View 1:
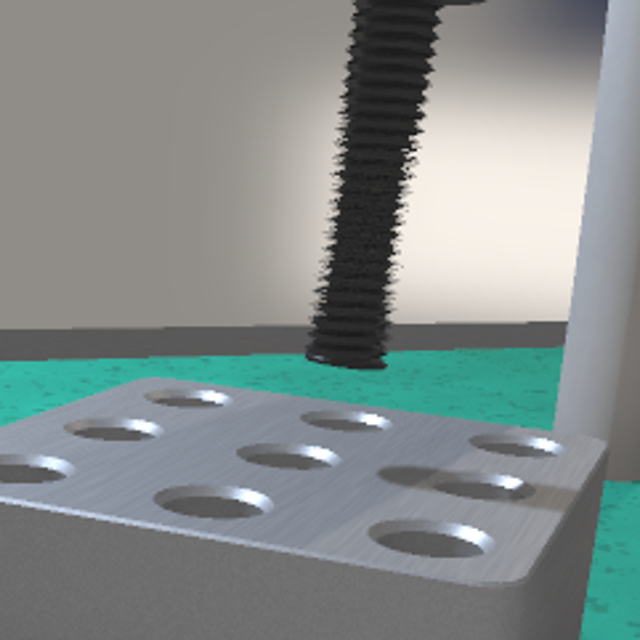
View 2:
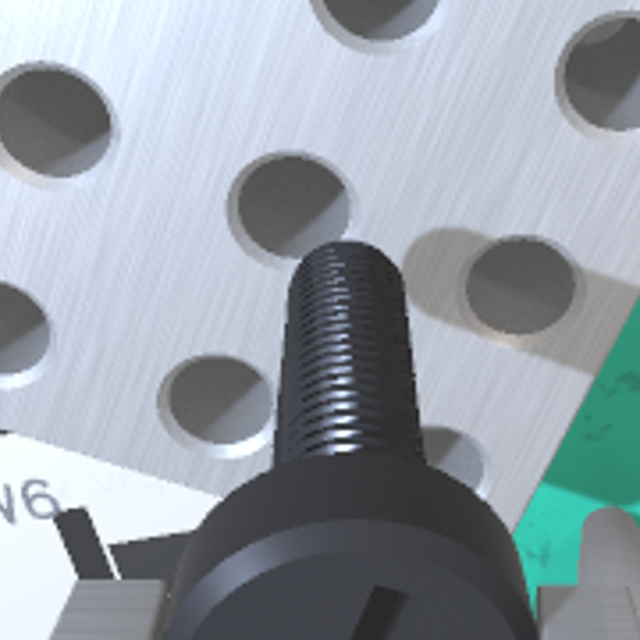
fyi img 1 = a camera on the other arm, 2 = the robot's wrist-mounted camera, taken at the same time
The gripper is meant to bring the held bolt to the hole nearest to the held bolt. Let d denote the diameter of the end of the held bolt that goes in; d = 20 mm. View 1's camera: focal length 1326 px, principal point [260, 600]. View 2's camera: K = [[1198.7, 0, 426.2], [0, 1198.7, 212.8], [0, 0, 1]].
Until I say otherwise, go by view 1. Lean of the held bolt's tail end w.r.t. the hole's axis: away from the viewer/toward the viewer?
away
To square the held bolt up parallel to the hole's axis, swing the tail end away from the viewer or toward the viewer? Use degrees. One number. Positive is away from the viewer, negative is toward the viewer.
-4
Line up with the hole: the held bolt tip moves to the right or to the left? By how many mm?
left, 11.4 mm
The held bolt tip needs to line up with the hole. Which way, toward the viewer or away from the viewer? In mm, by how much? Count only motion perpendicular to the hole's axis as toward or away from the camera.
away, 3.0 mm
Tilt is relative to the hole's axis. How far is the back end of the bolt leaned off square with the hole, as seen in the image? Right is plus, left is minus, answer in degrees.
4°
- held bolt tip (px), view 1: [344, 364]
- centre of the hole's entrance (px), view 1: [288, 455]
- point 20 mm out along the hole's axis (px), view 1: [294, 372]
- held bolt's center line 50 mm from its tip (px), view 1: [378, 136]
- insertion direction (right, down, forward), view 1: [-0.06, 0.94, 0.34]
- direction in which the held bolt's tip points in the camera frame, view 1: [-0.13, 0.95, 0.28]
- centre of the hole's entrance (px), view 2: [293, 213]
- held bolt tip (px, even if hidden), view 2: [346, 290]
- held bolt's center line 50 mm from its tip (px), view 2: [348, 450]
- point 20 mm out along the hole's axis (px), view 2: [281, 262]
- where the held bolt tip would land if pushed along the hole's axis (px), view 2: [353, 231]
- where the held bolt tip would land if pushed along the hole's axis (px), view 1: [336, 462]
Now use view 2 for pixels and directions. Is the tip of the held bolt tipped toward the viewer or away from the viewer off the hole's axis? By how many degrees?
away, 4°
